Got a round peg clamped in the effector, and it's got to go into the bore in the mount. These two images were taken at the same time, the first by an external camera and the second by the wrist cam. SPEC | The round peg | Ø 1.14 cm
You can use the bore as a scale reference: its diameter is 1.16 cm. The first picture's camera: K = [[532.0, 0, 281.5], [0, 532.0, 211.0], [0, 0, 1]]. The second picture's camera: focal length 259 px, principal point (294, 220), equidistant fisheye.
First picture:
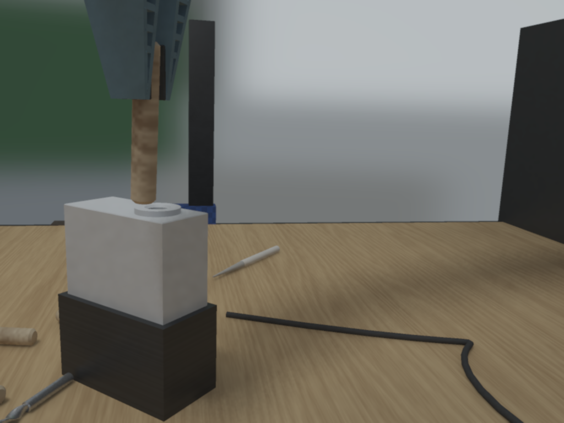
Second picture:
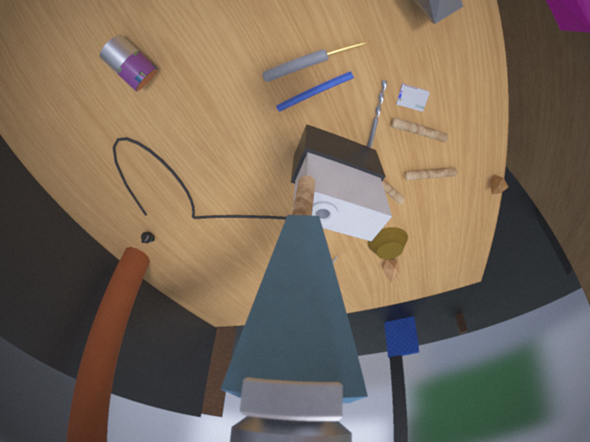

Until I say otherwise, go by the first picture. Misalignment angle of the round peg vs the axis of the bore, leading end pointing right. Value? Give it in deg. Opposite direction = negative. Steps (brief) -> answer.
Leading end at (143, 202)
30 mm back along its center line: (144, 137)
If it were straight, that would be at (142, 136)
The difference has a component of 2.5 px right
At about 2.31 px/mm, that's 2.5 / 2.31 = 1.1 mm
Its tail end leans asin(1.1 / 30) = 2° that way, so its leading end points left
So: -2

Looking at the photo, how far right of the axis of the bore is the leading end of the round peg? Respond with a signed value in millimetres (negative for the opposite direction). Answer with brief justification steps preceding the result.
Leading end at (143, 202), bore at (157, 206)
Gap along the axis ≈ 10.4 mm
Pushed straight in, it lands at (143, 224)
Its miss has a component of 14.1 px left
Scale that way ≈ 2.04 px/mm
Offset = 14.1 / 2.04 = 6.9 mm
So: -6.9

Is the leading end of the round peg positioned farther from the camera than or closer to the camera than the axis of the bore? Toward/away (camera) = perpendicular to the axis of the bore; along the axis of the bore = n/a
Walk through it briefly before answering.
The first picture: leading end at (143, 202), bore at (157, 206)
The second picture: leading end at (307, 181), bore at (322, 215)
Let g be the gap along the axis, d the offset away from the first picture's camera, and s the offset to the right in the first picture
s ≈ -6.9 mm
In the first picture it looks 2.1 mm out along the axis: 0.98 g + 0.19 d = 2.1
In the second picture it looks -22.8 mm out along the axis: 0.7 g + 0.66 d + 0.27 s = -22.8
Solving: g = 10.4 mm, d = -42.8 mm
So: Closer

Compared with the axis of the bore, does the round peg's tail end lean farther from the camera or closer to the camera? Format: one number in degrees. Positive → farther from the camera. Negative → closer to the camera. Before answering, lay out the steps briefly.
If it were straight, the round peg would be seen about 80° from end-on
It's seen about 76° from end-on
Its tail end leans 80 - 76 = 4° closer to the camera, so its leading end points farther from the camera
So: -4
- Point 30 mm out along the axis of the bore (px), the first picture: (157, 151)
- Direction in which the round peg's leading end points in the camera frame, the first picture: [-0.09, 0.97, 0.25]
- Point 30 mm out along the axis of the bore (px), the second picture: (323, 244)
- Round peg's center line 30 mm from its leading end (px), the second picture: (302, 210)
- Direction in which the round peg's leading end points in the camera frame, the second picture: [0.12, -0.69, 0.72]
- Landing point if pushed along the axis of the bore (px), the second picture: (307, 172)
